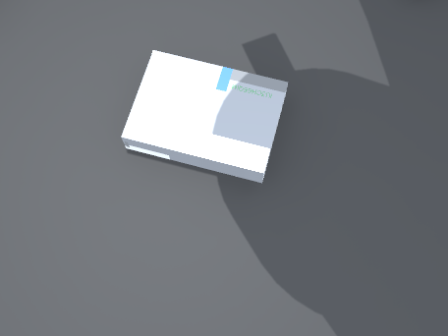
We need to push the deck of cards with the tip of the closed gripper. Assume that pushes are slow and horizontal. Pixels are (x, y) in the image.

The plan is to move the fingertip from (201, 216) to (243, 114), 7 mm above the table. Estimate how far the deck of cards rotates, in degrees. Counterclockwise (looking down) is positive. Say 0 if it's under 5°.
44
